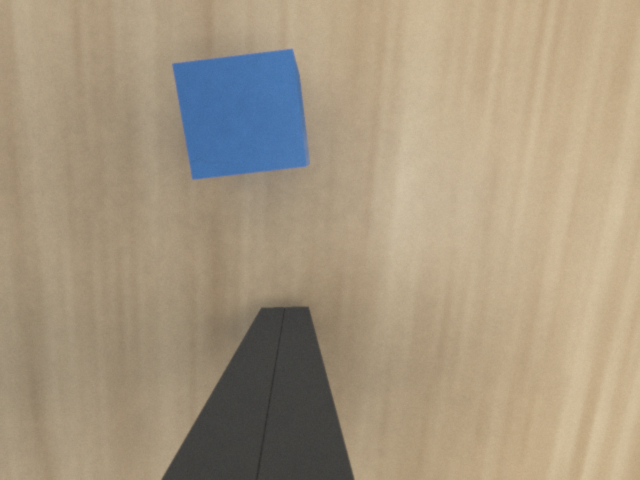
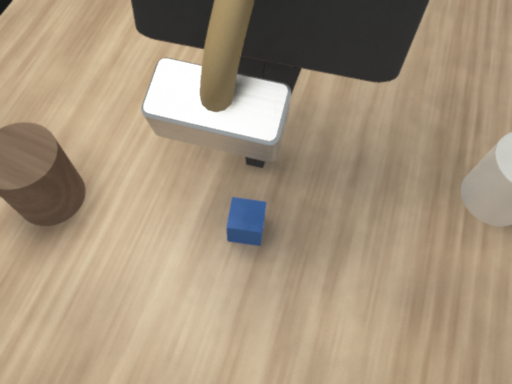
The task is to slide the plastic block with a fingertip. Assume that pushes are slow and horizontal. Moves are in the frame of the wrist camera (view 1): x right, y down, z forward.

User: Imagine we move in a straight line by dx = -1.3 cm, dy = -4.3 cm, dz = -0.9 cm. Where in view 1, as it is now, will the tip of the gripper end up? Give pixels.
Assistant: (226, 156)

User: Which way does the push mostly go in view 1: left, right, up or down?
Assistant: up

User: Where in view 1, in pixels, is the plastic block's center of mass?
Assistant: (251, 121)

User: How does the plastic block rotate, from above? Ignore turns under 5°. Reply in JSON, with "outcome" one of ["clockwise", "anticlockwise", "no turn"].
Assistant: {"outcome": "clockwise"}
